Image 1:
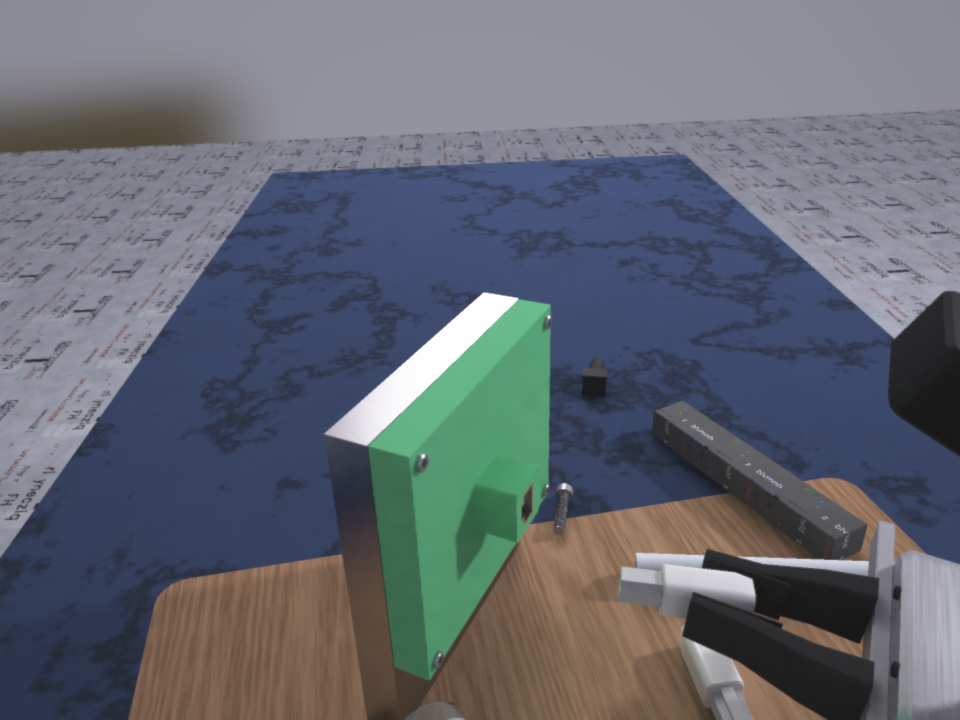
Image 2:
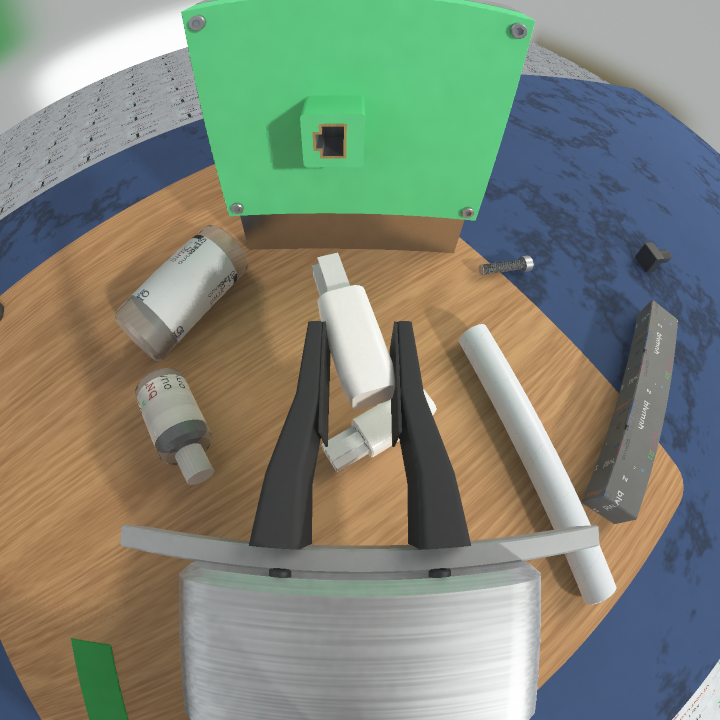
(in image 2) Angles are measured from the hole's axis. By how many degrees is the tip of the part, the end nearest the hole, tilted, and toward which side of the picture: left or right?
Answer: 17° to the left
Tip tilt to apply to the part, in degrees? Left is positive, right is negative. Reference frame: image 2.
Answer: -17°
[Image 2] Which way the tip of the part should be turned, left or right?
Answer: It should be turned to the right.
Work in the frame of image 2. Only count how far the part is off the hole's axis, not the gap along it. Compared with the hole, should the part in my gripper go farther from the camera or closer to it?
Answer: It should go closer to the camera.
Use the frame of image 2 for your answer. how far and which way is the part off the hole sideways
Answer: 2.1 mm right
